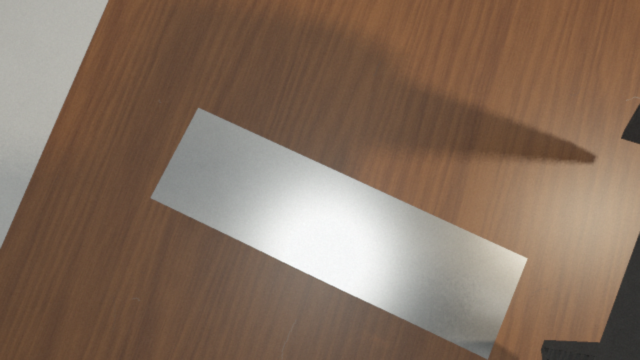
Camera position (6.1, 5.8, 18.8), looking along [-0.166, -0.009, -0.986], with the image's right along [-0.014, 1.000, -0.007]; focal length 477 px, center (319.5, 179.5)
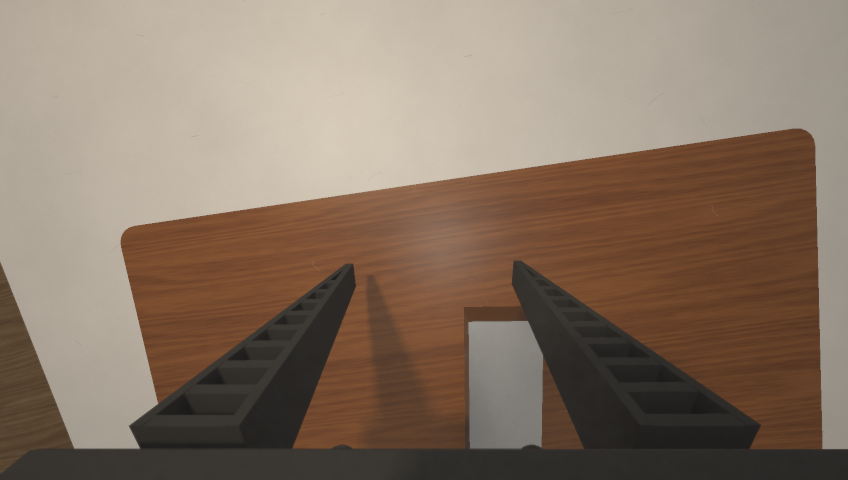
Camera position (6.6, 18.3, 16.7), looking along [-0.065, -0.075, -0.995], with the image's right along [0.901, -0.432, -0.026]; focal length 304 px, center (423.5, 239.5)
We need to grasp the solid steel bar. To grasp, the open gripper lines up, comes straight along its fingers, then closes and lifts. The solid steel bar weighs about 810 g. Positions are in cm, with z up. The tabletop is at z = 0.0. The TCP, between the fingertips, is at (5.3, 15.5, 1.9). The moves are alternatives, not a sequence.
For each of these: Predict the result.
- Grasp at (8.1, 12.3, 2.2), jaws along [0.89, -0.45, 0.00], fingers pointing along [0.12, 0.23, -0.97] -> It slips out of the fingers as they lift.
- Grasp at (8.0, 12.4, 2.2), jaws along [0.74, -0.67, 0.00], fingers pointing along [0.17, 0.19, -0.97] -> It slips out as the fingers close.
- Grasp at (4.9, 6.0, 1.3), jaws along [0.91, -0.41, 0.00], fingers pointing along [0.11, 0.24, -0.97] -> It's held firmly, and lifts cleanly.
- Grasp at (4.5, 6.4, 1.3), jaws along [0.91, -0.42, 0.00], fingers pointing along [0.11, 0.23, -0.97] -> It's held firmly, and lifts cleanly.
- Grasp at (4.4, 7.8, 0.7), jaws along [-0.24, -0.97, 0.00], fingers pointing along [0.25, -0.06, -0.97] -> A finger hits the solid steel bar on the way in.
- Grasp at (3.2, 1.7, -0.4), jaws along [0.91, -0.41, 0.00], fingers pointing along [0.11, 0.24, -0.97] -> A finger hits the table on the way in.
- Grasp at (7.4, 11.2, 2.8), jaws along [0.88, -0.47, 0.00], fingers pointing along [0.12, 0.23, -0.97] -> The fingers miss it, and close on air.
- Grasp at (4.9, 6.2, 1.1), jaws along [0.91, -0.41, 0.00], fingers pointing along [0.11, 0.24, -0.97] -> It's held firmly, and lifts cleanly.
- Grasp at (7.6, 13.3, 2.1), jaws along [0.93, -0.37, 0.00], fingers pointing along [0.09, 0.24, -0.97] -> The fingers miss it, and close on air.
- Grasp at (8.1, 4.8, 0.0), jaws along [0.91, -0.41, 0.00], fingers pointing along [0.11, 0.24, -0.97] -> A finger hits the solid steel bar on the way in.
